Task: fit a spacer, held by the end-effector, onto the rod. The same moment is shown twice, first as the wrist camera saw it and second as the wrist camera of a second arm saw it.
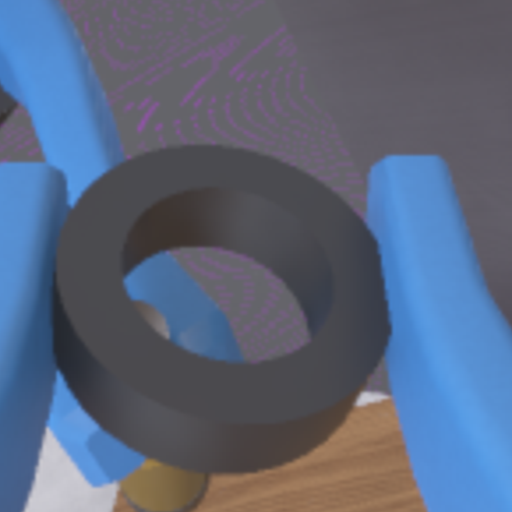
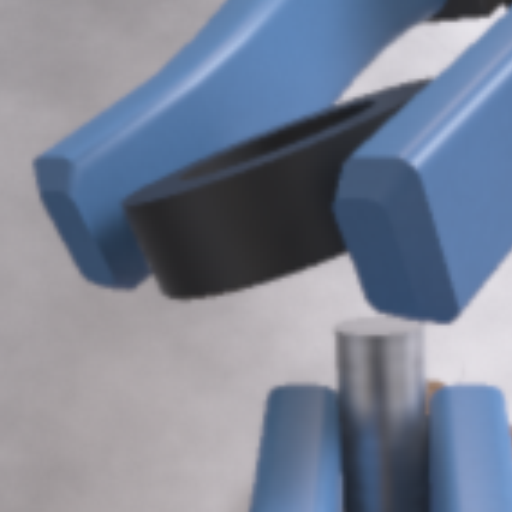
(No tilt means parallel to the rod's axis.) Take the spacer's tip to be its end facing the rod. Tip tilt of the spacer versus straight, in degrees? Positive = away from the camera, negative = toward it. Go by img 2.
+4.4°

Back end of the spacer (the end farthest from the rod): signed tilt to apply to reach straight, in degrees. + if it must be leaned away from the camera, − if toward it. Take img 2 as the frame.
4.4°

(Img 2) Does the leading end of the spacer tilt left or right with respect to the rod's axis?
Right

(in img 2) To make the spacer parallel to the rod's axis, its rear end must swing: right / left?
Right

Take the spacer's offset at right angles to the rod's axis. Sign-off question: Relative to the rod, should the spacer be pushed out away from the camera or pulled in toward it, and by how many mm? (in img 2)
In toward the camera, 6.1 mm

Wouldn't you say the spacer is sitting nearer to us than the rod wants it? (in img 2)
No

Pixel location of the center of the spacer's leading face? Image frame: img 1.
x=210, y=326

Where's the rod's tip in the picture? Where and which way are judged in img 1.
x=128, y=337

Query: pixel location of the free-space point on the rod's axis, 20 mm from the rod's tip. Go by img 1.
x=105, y=251

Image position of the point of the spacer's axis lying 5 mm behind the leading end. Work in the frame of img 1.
x=222, y=292

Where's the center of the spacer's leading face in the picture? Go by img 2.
x=313, y=232

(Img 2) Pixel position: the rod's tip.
x=379, y=325

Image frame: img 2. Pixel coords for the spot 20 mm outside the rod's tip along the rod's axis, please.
x=369, y=69

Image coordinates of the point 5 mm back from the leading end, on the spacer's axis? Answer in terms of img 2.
x=292, y=176

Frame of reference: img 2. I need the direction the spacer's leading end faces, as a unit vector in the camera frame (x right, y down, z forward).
[0.34, 0.87, 0.34]

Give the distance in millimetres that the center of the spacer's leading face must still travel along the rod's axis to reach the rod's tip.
7.1 mm

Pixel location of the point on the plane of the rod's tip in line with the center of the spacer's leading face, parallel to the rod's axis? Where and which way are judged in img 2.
x=318, y=313

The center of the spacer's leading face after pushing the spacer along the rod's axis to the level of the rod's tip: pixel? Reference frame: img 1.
x=212, y=352

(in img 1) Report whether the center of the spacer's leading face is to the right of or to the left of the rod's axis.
Right

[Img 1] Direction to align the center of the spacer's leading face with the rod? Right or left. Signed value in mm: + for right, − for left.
-7.4
